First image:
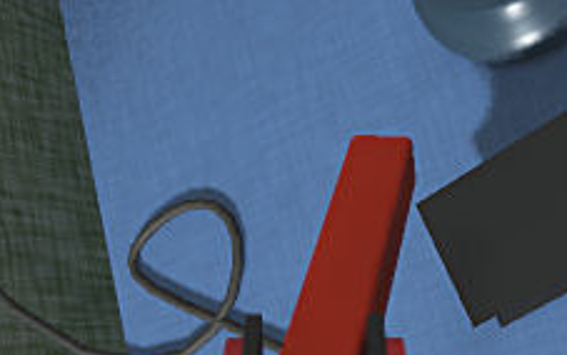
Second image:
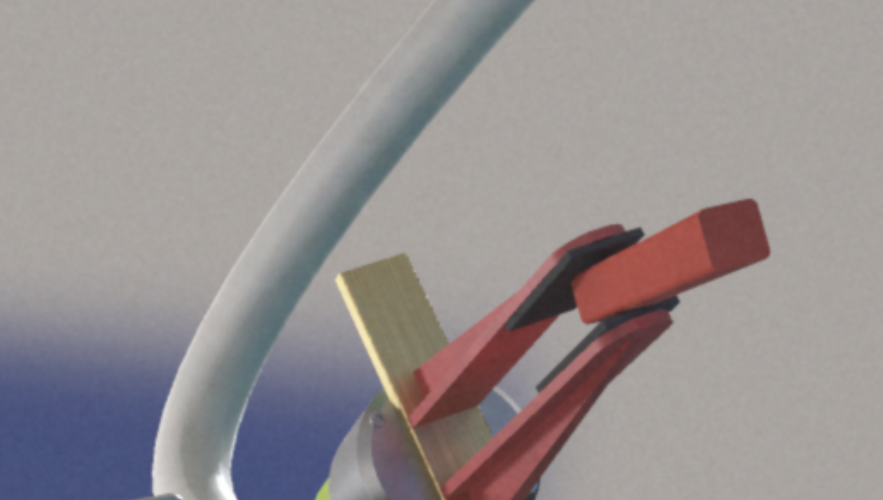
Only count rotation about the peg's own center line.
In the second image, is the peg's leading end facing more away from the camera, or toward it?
toward

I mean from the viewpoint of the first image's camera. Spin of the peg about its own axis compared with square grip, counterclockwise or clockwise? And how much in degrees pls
8° counterclockwise
